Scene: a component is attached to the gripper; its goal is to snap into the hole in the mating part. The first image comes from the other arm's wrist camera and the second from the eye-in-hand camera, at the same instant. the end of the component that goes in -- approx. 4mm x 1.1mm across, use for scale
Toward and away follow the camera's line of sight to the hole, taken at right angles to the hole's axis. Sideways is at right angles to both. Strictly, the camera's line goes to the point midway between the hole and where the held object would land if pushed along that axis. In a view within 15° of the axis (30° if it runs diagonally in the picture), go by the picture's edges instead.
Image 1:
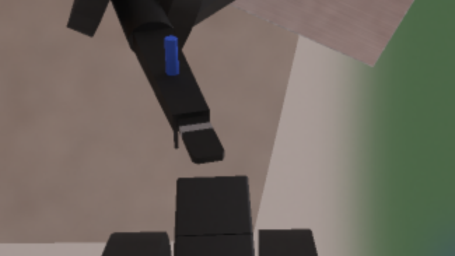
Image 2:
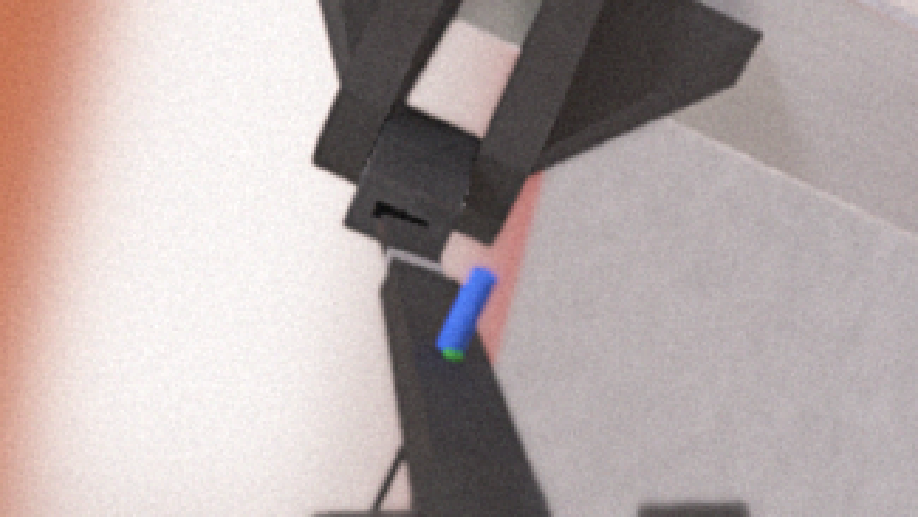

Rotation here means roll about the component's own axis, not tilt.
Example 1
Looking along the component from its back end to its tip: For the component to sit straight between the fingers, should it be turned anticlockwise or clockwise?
anticlockwise

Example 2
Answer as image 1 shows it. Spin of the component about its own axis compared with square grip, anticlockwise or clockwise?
anticlockwise

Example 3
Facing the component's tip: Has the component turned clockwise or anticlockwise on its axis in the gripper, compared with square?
anticlockwise

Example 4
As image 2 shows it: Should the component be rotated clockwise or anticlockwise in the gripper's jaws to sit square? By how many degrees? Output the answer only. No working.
anticlockwise, 26.8°

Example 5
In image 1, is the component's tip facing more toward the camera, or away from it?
toward
